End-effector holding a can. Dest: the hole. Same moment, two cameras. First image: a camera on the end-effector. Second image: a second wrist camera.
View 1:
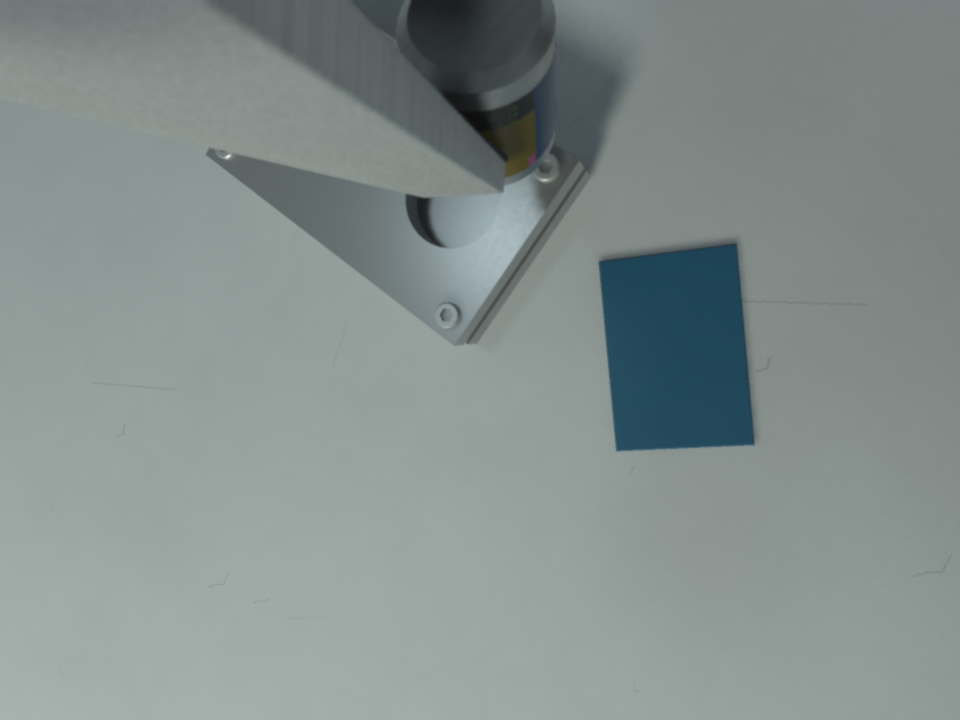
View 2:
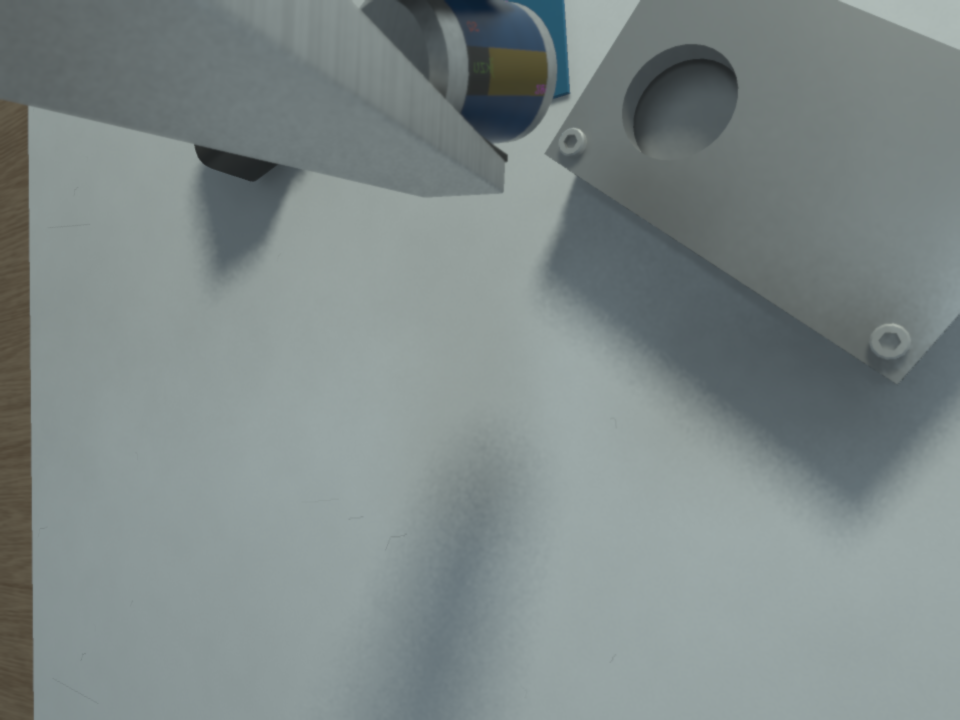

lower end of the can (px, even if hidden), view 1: [491, 136]
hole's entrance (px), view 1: [451, 197]
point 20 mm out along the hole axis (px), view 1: [421, 182]
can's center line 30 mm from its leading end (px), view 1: [474, 20]
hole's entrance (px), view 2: [677, 102]
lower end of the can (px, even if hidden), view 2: [510, 75]
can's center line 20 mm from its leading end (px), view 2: [435, 72]
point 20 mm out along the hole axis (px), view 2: [648, 64]
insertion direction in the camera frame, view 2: [0.52, 0.05, 0.85]
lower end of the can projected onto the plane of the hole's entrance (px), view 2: [585, 136]
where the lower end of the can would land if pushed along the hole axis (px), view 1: [534, 174]
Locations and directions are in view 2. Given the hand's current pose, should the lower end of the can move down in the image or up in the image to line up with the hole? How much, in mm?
up, 3 mm
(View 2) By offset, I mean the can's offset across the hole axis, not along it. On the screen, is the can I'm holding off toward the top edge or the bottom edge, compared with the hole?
bottom
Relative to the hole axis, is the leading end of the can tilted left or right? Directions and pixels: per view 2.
right
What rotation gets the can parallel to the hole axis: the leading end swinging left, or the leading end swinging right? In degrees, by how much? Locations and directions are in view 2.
left, 12°
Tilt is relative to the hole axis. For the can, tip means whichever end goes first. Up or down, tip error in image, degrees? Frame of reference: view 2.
Up 18°
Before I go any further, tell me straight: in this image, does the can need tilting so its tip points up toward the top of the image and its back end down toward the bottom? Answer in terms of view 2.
No
